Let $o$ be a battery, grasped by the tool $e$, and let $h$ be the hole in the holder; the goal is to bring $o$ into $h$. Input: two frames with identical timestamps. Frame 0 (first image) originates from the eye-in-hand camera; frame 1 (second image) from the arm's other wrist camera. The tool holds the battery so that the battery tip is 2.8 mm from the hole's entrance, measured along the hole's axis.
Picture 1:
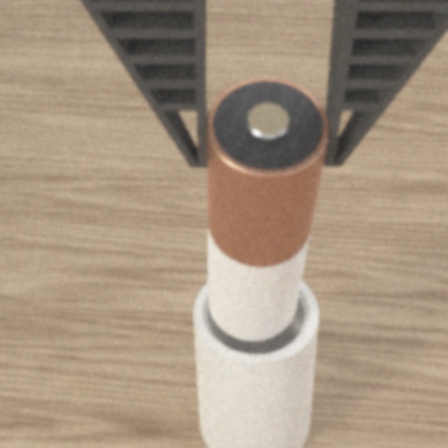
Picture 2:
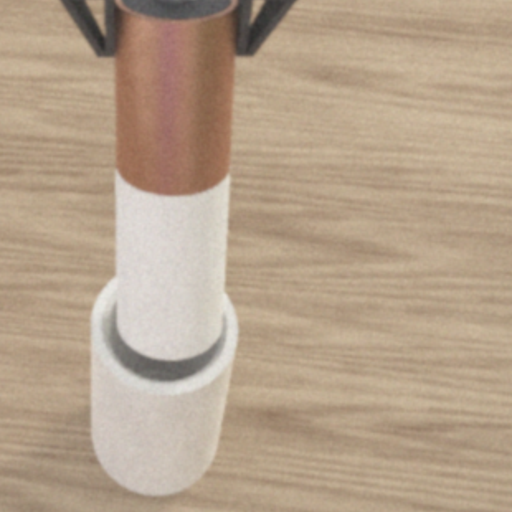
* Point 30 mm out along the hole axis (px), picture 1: (257, 220)
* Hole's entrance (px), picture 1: (256, 311)
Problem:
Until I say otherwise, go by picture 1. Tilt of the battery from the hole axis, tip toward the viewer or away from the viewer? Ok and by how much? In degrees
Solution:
Away, 15.9°
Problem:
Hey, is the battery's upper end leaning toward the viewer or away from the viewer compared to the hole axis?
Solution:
Toward
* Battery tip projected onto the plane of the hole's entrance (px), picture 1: (252, 307)
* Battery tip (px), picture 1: (252, 299)
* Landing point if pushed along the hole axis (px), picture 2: (168, 329)
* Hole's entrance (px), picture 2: (164, 323)
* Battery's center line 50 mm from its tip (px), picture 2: (174, 101)
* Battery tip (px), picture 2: (169, 321)
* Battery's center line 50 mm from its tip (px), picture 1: (262, 186)
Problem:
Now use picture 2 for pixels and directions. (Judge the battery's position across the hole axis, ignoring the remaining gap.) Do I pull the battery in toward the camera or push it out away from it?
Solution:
Push it out away from the camera, 1.2 mm.
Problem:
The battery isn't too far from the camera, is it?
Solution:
No, it isn't.
